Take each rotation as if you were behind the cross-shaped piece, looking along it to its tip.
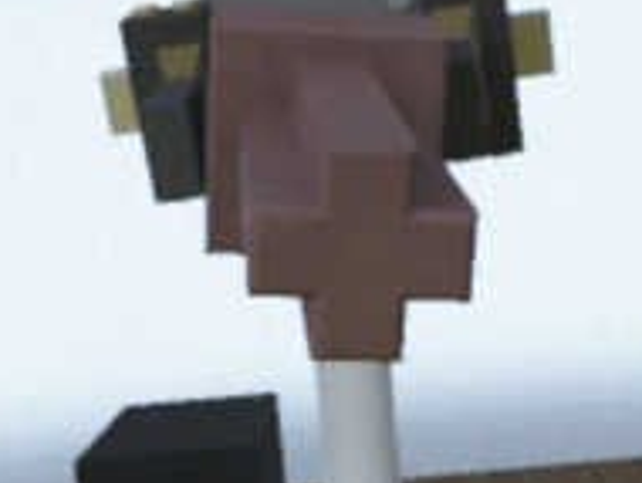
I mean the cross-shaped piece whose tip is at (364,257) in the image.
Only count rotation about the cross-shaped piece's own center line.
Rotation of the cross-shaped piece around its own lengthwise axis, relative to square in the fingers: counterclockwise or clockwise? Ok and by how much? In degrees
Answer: 12° counterclockwise

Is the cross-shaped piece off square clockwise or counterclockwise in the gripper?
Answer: Counterclockwise
